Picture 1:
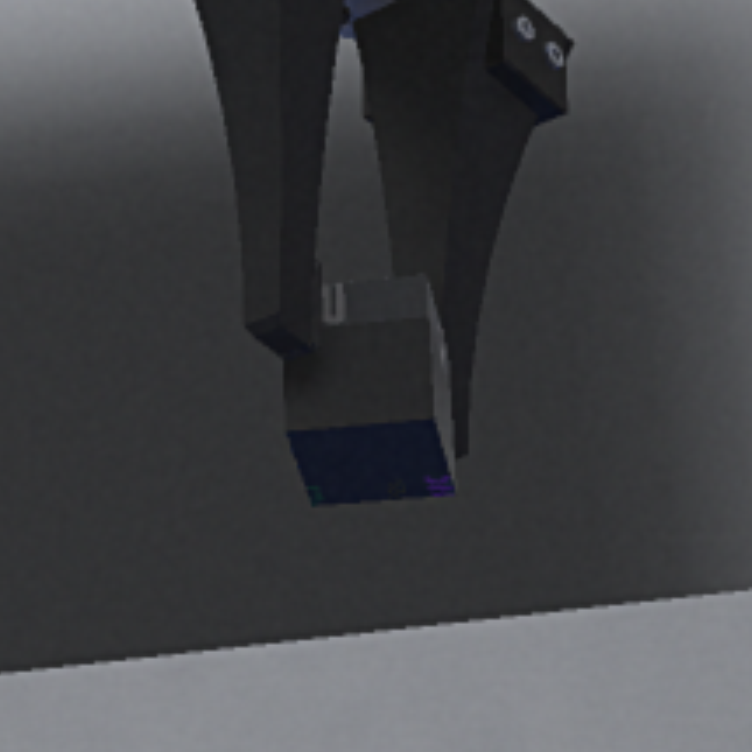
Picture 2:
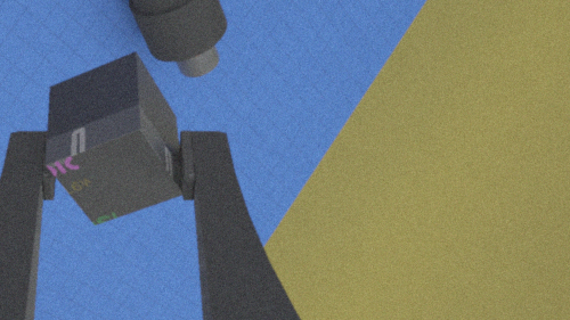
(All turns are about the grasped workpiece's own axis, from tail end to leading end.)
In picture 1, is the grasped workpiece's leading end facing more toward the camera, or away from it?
toward
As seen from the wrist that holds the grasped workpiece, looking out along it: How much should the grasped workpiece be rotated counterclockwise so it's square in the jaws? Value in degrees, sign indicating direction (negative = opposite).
-27
